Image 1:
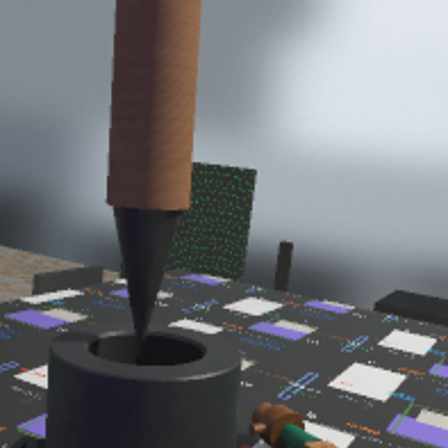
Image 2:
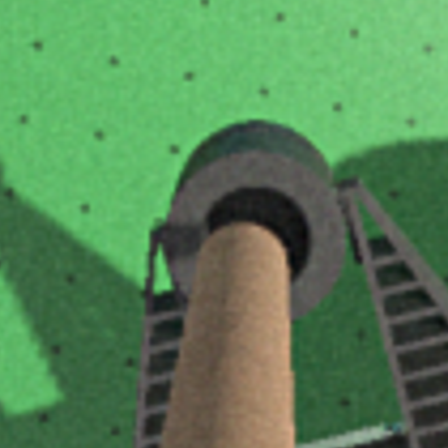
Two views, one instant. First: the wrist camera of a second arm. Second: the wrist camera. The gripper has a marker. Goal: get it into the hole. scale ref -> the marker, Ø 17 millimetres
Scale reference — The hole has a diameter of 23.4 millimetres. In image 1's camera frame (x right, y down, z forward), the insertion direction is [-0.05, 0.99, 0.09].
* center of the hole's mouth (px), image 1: [145, 346]
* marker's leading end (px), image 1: [140, 338]
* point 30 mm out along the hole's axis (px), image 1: [153, 197]
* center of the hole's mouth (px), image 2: [254, 241]
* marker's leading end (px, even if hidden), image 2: [245, 229]
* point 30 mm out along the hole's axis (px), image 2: [252, 284]
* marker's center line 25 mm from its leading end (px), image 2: [242, 263]
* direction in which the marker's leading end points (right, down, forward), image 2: [0.01, -0.18, 0.98]
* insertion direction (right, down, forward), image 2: [0.01, -0.18, 0.98]
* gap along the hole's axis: 1 mm
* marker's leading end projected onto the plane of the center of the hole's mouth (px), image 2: [245, 228]
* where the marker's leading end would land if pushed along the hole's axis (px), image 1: [140, 341]
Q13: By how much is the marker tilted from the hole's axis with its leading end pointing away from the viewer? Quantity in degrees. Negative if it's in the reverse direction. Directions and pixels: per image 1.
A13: 0
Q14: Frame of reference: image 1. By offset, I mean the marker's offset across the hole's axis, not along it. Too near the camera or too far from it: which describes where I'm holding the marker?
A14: Too far from it.
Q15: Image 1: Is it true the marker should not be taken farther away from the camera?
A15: Yes
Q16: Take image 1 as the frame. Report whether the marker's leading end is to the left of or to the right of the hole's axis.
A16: left
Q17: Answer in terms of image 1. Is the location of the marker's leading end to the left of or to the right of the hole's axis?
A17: left
